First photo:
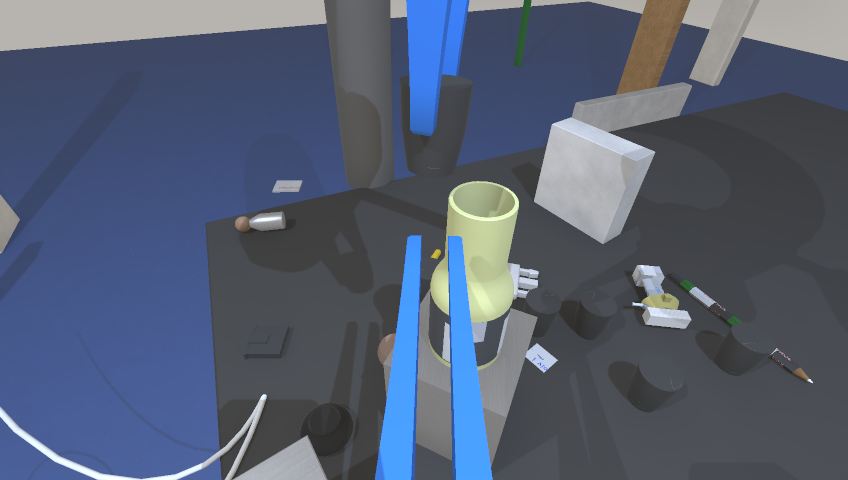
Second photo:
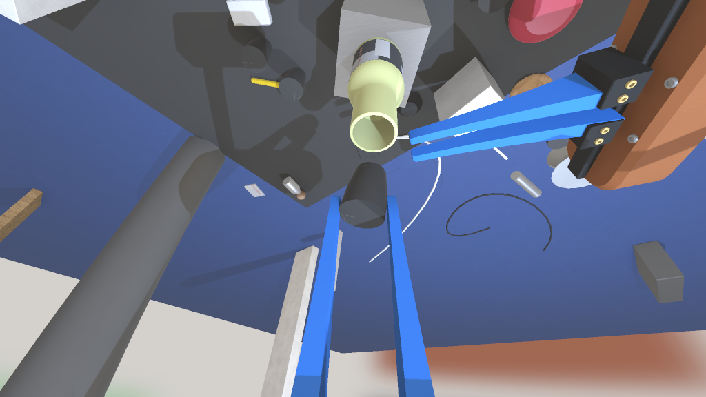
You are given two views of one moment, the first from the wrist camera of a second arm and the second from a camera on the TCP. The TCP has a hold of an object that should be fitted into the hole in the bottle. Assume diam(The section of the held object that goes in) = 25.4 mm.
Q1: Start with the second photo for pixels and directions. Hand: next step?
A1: Tilt the object's back end 7° right, pivoting on its leading end. Shift the object 23 mm towards the camera. Then slide it straight in.
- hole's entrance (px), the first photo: (483, 199)
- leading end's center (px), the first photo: (431, 167)
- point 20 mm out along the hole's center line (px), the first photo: (489, 155)
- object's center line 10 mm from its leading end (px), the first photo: (432, 143)
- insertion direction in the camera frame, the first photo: [-0.01, 0.77, 0.64]
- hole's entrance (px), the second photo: (373, 133)
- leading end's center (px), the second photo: (370, 173)
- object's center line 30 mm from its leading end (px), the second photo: (362, 209)
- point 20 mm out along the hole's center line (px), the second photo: (372, 155)
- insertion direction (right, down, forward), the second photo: [0.08, -0.77, 0.64]
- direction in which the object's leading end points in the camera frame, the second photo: [0.20, -0.75, 0.63]
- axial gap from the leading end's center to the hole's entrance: 11 mm
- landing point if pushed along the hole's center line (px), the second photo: (371, 162)
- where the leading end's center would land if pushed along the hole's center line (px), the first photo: (430, 189)
